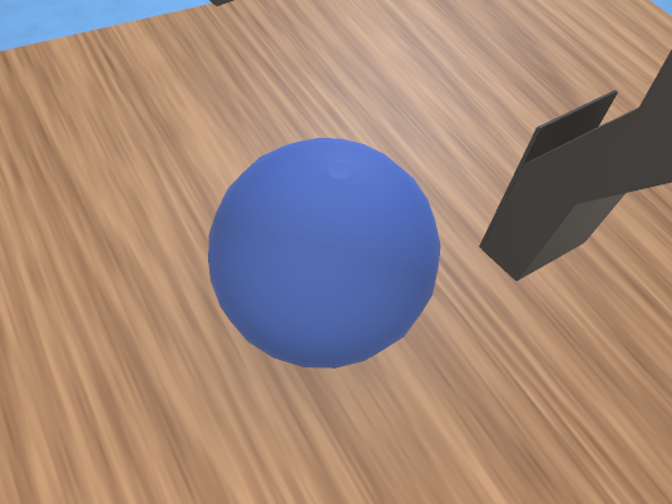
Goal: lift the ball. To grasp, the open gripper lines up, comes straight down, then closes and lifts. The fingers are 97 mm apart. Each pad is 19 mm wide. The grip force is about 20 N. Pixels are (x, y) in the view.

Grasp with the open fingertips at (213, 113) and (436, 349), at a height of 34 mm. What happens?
It's held firmly, and lifts cleanly.
